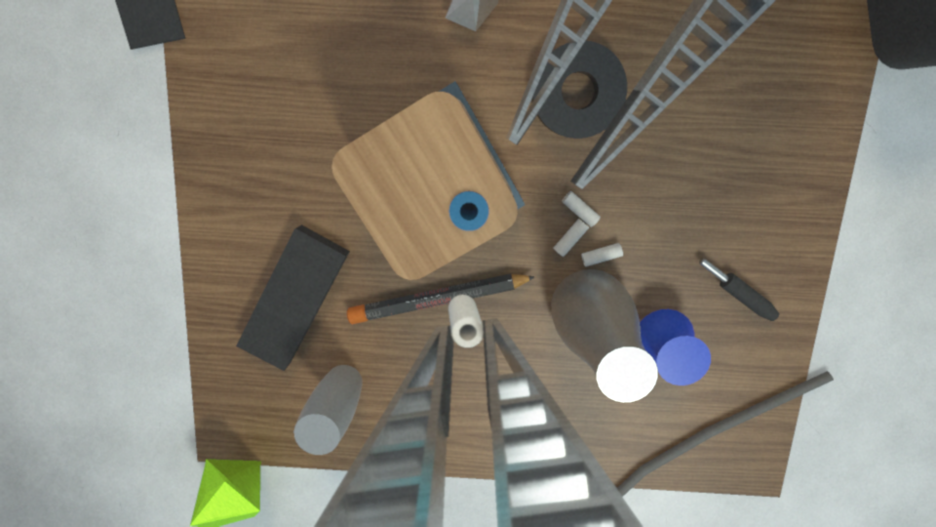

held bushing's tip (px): (462, 308)
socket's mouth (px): (468, 211)
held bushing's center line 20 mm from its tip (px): (467, 331)
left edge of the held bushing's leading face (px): (448, 308)
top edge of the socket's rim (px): (468, 202)
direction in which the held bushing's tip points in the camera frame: [-0.07, -0.18, 0.98]
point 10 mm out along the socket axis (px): (468, 215)
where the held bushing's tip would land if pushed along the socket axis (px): (470, 235)
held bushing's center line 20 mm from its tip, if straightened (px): (459, 338)
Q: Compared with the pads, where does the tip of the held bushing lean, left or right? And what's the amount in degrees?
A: left, 5°
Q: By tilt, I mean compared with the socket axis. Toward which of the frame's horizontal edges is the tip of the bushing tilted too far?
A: Toward the bottom edge
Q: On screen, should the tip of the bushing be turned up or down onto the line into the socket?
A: up
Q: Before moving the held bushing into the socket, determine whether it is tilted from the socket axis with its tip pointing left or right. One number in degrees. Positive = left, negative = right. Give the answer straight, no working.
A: +5
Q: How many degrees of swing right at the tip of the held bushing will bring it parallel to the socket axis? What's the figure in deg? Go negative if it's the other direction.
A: +5
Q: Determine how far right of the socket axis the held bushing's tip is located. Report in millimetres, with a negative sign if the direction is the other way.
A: +1
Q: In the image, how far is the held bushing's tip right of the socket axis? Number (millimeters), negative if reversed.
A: +1
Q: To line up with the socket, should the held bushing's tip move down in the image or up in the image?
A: up
